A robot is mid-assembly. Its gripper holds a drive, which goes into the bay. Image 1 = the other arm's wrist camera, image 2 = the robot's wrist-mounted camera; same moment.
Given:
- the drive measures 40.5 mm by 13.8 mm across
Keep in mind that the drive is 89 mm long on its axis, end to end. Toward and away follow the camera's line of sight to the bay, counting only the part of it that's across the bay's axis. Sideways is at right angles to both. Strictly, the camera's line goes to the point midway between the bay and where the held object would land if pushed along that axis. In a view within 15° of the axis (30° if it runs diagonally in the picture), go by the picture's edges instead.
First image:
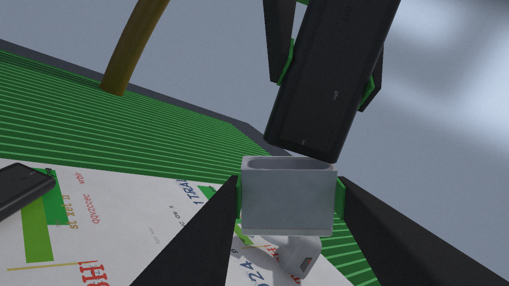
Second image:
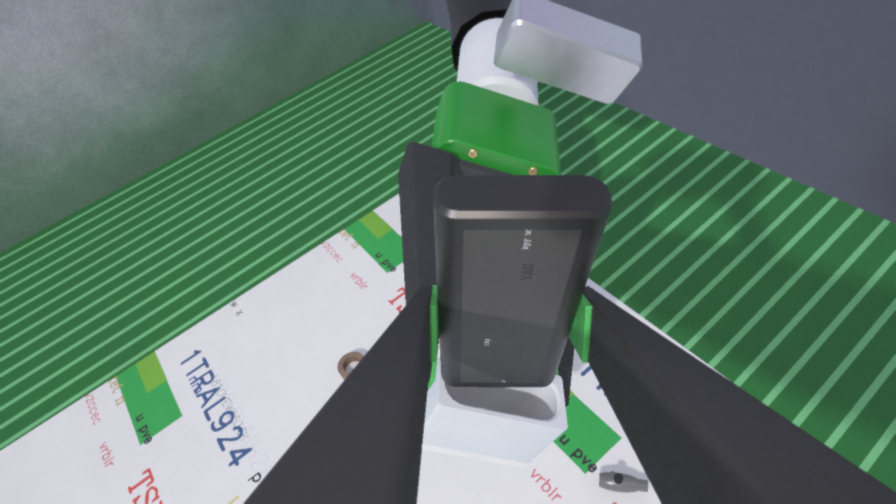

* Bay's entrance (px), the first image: (287, 162)
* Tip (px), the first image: (298, 151)
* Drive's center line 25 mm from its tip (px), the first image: (315, 105)
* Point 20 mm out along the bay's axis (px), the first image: (288, 126)
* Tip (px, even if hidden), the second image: (497, 370)
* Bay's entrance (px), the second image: (504, 389)
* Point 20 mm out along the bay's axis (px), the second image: (526, 362)
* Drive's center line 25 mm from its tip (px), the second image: (502, 335)
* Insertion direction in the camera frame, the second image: [-0.30, 0.65, 0.70]
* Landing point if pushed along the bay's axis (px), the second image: (490, 380)
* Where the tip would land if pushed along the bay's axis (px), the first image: (298, 164)
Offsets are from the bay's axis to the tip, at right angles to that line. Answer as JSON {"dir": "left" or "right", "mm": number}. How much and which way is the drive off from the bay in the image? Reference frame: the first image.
{"dir": "right", "mm": 5.7}
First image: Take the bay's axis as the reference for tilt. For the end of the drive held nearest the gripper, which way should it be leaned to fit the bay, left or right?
left
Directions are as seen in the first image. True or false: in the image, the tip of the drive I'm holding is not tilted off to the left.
False
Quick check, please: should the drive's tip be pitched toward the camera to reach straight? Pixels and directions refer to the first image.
No
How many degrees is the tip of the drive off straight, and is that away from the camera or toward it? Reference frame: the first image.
7°, toward the camera
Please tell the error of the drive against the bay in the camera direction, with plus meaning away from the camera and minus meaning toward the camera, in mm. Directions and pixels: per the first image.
-2.0 mm
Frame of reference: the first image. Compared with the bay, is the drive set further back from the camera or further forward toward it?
Further forward
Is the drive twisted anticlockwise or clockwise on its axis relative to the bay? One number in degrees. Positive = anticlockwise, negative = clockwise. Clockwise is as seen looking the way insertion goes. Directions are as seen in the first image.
3
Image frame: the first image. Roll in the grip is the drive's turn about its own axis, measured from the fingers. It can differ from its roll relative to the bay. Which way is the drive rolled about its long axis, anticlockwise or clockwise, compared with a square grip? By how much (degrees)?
0°
